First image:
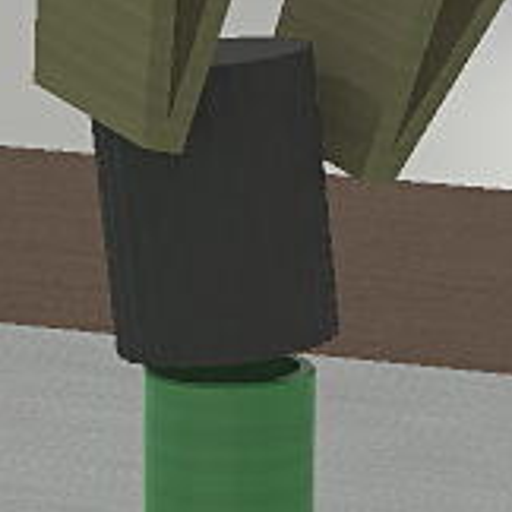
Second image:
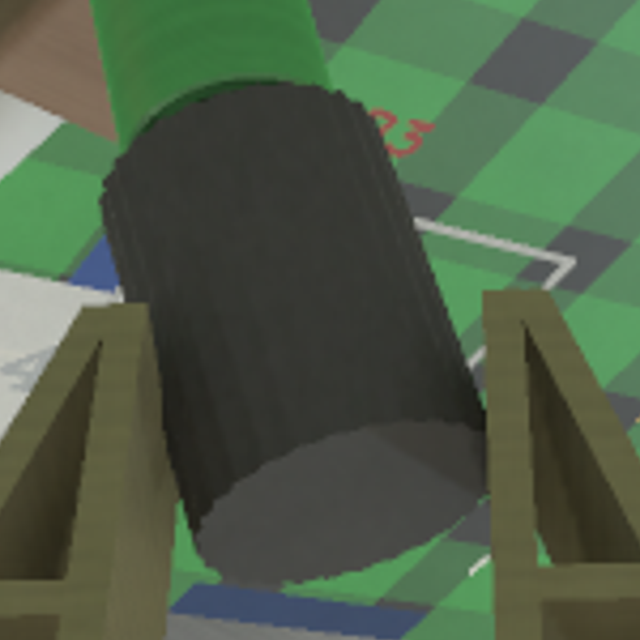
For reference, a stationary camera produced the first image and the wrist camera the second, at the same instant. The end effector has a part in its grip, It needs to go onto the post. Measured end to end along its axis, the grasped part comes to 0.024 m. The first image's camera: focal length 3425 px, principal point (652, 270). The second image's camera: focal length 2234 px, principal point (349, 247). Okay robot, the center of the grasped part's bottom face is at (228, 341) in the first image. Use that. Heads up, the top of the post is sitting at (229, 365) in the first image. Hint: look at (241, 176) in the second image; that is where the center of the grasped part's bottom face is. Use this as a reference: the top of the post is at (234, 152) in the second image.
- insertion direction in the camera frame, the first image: [-0.03, 0.98, 0.21]
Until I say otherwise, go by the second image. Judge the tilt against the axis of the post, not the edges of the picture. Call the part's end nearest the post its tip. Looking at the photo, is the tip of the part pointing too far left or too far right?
It's pointing too far left.
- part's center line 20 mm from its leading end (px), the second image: (332, 452)
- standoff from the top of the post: 2.0 mm
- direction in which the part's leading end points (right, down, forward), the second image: [-0.28, -0.80, 0.52]
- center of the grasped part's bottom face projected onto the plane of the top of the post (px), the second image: (236, 152)
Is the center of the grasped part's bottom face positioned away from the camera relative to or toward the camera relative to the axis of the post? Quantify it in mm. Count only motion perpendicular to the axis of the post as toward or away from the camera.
away, 0.1 mm
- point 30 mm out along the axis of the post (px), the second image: (335, 564)
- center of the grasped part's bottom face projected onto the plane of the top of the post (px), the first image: (228, 365)
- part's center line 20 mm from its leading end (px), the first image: (203, 97)
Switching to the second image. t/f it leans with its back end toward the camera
false
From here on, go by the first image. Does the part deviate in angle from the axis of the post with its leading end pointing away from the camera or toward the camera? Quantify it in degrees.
toward, 1°
